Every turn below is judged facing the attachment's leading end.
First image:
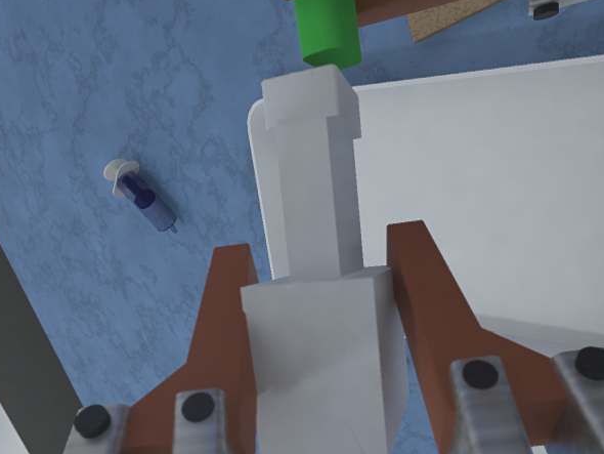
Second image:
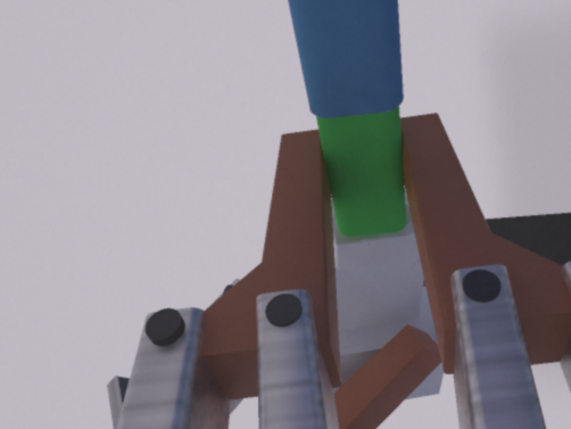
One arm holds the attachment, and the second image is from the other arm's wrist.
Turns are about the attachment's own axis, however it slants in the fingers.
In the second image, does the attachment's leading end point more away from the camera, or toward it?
toward
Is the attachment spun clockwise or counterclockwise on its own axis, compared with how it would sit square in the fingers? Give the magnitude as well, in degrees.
clockwise, 16 degrees
